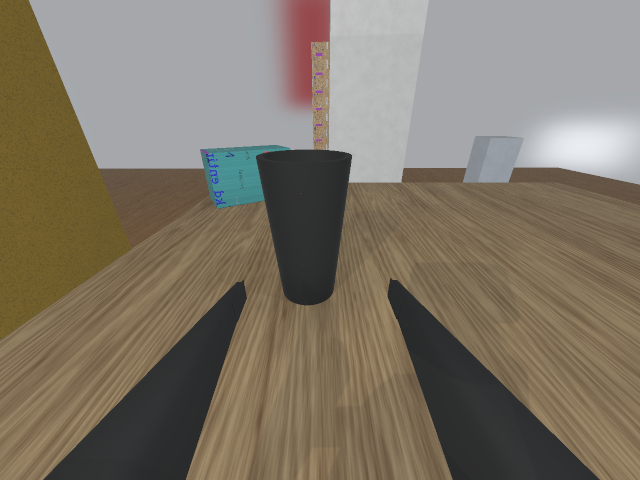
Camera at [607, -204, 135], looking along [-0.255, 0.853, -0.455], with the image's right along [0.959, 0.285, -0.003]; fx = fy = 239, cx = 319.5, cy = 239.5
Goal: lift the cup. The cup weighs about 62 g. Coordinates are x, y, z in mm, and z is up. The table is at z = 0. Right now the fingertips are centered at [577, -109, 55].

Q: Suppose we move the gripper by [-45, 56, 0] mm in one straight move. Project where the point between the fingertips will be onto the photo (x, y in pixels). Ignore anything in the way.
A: [283, 233]

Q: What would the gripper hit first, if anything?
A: The cup

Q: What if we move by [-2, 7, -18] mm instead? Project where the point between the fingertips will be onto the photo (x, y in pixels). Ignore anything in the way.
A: [317, 304]

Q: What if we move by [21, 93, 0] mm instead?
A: [374, 224]

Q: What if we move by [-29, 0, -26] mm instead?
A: [271, 314]

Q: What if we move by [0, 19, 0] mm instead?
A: [326, 268]

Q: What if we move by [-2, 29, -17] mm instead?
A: [327, 282]

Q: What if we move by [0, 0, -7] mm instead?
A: [317, 298]

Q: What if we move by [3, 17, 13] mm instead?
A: [332, 251]
